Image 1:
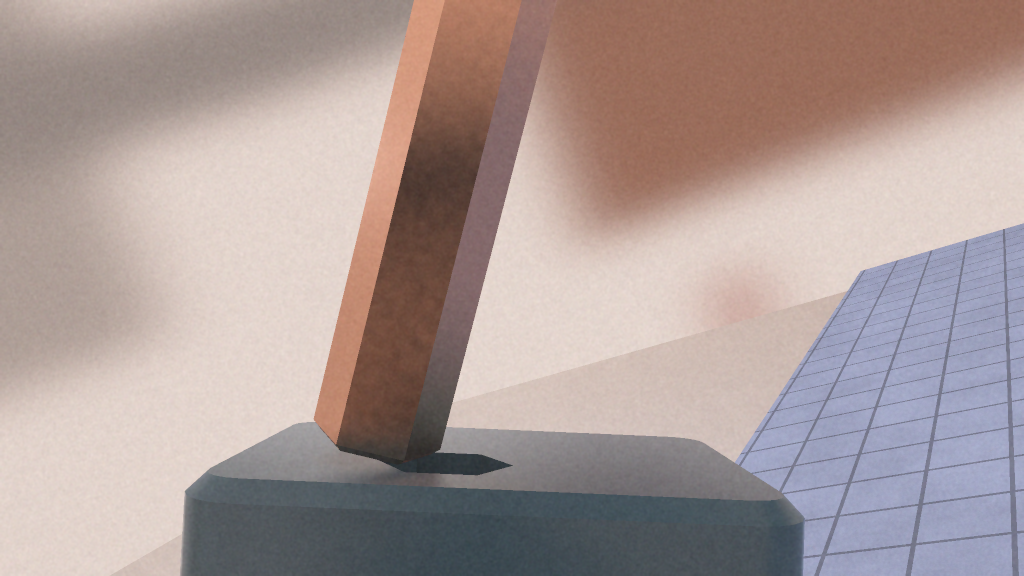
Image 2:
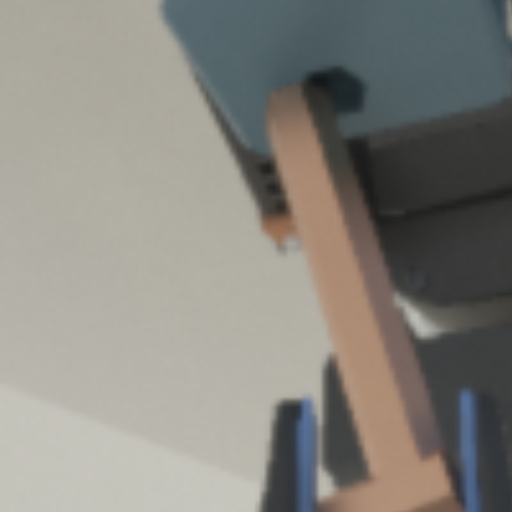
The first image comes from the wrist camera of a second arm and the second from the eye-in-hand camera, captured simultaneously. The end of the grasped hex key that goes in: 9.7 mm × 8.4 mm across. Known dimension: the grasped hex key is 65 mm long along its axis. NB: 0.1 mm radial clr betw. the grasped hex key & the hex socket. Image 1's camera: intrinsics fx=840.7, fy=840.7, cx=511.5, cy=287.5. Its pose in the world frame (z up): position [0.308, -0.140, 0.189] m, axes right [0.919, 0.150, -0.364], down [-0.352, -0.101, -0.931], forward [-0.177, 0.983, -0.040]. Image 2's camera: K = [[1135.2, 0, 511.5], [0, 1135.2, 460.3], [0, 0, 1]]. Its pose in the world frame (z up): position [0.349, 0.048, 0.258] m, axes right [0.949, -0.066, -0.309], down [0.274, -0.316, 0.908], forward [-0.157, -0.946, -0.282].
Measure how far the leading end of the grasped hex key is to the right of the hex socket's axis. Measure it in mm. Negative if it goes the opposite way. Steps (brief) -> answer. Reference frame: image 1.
Tip at (375, 441), hex socket at (445, 462)
Gap along the axis ≈ 1.2 mm
Pushed straight in, it lands at (374, 457)
Its miss has a component of 71.0 px to the left
Scale that way ≈ 13.58 px/mm
Offset = 71.0 / 13.58 = 5.2 mm
Answer: -5.2

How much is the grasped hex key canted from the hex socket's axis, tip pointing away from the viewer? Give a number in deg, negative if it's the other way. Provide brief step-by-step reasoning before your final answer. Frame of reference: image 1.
If it were straight, the grasped hex key would be seen about 81° from end-on
It's seen about 71° from end-on
Its back end leans 81 - 71 = 10° toward the viewer, so its tip points away from the viewer
Answer: 10

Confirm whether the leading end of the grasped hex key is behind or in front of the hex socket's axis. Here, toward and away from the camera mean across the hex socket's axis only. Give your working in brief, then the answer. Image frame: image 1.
Image 1: tip at (375, 441), hex socket at (445, 462)
Image 2: tip at (294, 103), hex socket at (334, 92)
Let g be the gap along the axis, d the offset away from image 1's camera, and s the offset to the right in image 1
s ≈ -5.2 mm
In image 1 it looks 1.4 mm out along the axis: 0.98 g + 0.17 d + 0.01 s = 1.4
In image 2 it looks 1.6 mm out along the axis: 0.71 g - 0.63 d - 0.32 s = 1.6
Solving: g = 1.2 mm, d = 1.5 mm
Answer: Behind

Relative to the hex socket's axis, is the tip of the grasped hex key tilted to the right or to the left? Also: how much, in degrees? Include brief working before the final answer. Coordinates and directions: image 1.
Tip at (375, 441)
30 mm back along its center line: (475, 42)
If it were straight, that would be at (395, 44)
The difference has a component of 79.5 px to the right
At about 13.75 px/mm, that's 79.5 / 13.75 = 5.8 mm
Its back end leans asin(5.8 / 30) = 11° that way, so its tip points to the left
Answer: Left, 11°

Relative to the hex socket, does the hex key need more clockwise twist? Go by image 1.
Yes.

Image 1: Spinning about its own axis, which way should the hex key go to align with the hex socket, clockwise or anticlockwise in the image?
It should go clockwise.
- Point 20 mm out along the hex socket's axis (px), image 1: (458, 192)
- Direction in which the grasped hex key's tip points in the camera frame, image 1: [-0.25, 0.96, 0.12]
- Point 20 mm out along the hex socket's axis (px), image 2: (335, 208)
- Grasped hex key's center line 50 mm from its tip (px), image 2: (396, 424)
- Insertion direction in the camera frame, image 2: [-0.08, -0.89, 0.45]
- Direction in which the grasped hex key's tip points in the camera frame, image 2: [-0.31, -0.89, 0.34]
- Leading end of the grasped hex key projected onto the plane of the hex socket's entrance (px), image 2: (294, 96)
